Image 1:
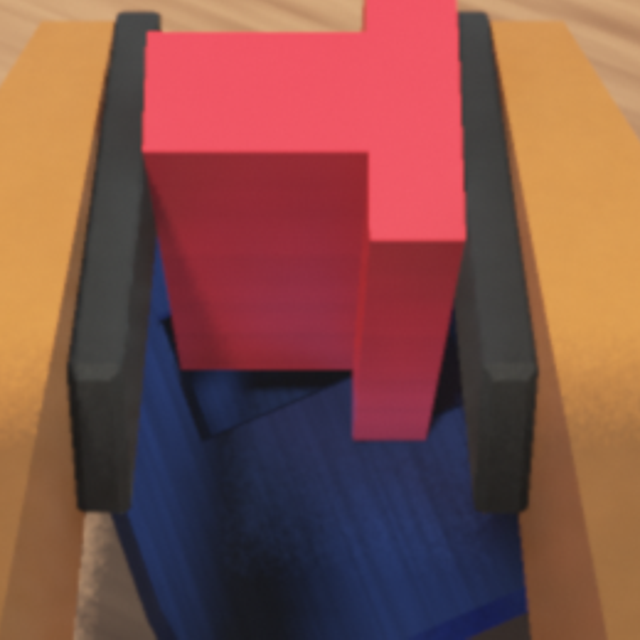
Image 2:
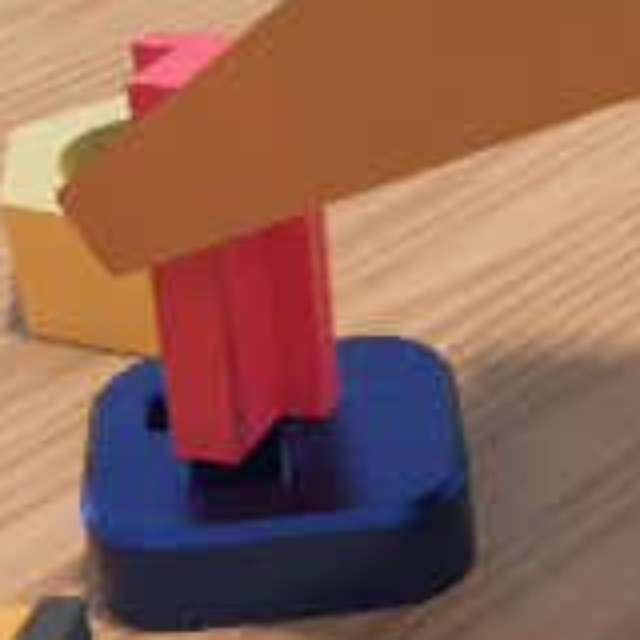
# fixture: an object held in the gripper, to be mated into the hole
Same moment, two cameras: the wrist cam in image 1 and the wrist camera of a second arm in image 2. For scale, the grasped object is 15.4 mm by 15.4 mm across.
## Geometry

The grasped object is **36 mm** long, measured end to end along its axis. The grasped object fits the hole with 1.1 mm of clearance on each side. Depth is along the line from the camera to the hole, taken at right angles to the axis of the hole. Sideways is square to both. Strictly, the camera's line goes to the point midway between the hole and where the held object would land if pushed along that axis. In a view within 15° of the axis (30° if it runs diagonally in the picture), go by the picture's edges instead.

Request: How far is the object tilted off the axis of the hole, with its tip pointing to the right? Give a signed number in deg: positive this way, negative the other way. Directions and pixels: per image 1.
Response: -7.0
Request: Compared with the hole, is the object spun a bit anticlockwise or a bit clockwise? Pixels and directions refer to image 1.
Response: clockwise
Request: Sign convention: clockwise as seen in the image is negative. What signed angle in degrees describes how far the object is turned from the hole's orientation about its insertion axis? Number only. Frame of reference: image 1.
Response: -21.7
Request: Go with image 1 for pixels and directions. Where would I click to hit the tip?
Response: [302, 321]
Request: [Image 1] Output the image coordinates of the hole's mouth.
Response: [306, 323]
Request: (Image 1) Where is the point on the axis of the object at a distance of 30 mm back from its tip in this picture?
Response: [302, 140]
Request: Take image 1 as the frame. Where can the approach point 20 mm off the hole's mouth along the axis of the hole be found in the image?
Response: [261, 217]
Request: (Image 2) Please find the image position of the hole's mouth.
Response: [237, 433]
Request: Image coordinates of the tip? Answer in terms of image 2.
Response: [237, 424]
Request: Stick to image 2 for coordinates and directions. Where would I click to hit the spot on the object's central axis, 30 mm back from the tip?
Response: [204, 126]
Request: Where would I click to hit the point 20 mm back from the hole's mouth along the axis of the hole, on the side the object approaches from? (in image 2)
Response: [206, 253]
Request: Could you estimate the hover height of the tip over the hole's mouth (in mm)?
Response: 1 mm
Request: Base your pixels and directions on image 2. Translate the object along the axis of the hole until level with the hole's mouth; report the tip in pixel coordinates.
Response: [239, 434]
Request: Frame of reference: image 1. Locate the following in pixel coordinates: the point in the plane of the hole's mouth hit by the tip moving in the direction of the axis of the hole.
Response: [304, 326]
